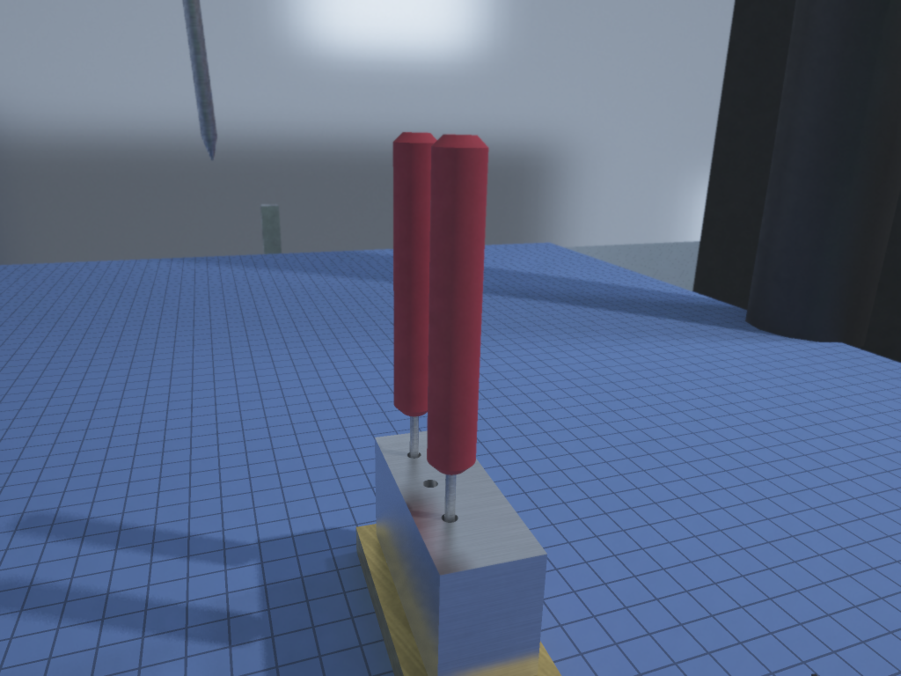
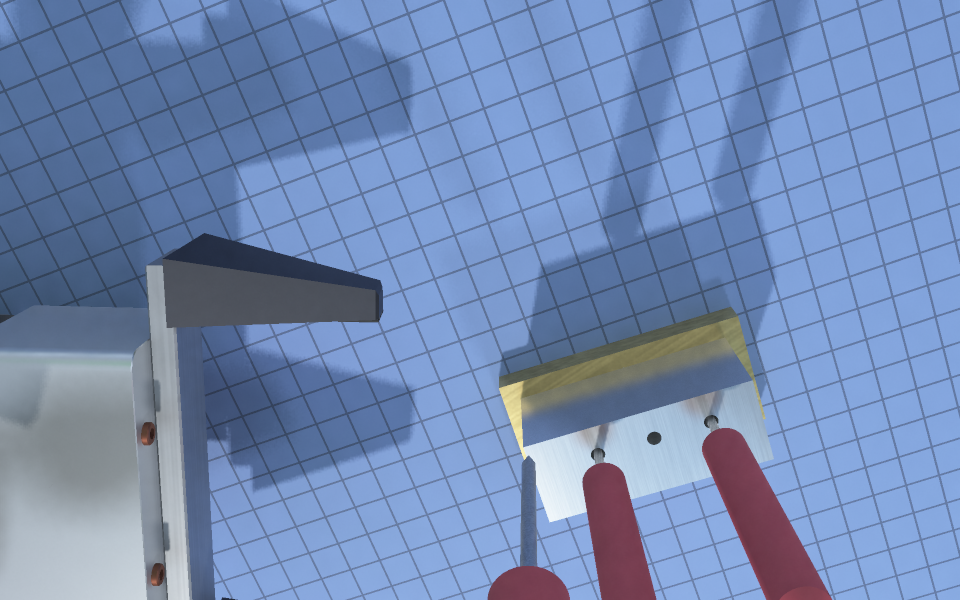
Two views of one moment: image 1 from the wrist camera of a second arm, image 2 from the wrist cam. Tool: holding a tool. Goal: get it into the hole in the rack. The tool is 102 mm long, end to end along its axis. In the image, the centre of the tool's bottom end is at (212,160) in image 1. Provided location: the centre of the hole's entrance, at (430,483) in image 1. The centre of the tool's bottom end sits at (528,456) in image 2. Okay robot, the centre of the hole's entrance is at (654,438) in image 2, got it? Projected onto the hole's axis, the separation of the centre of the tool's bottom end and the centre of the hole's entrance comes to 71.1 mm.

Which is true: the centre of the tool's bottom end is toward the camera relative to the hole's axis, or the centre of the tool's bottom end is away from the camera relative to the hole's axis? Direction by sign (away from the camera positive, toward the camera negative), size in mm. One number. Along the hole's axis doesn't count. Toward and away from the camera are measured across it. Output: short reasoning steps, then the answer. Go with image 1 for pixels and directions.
Image 1: tip at (212,160), hole at (430,483)
Image 2: tip at (528,456), hole at (654,438)
Let g be the gap along the axis, d the offset away from image 1's camera, and s the offset to the right in image 1
s ≈ -36.1 mm
In image 1 it looks 44.8 mm out along the axis: 0.86 g + 0.51 d + 0.07 s = 44.8
In image 2 it looks -19.6 mm across the axis (right is positive): 0.98 d - 0.19 s = -19.6
Solving: g = 71.0 mm, d = -27.0 mm
=> -27.0

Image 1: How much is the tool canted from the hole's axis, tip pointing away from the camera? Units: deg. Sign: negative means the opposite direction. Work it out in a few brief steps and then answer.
Tip at (212,160)
10 mm back along its center line: (202,85)
If it were straight, that would be at (206,85)
The difference has a component of 0.3 px toward the camera
At about 1.49 px/mm, that's 0.3 / 1.49 = 0.2 mm
Its tail end leans asin(0.2 / 10) = 1° that way, so its tip points away from the camera
=> 1

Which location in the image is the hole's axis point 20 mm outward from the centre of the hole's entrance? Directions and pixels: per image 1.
(431,402)

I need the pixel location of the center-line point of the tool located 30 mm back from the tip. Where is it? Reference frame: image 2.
(528,555)

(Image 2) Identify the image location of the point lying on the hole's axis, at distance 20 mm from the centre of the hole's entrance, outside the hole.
(668,478)

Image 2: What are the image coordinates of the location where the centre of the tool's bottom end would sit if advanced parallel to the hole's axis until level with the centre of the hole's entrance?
(519,313)

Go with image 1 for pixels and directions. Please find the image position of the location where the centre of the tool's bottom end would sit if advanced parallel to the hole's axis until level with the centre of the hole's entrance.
(249,575)

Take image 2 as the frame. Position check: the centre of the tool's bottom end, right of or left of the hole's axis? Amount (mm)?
left, 24.0 mm

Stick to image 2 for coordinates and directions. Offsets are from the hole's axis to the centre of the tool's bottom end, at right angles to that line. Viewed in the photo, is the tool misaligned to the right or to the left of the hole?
Left

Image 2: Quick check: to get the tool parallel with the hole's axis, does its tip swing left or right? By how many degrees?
left, 1°
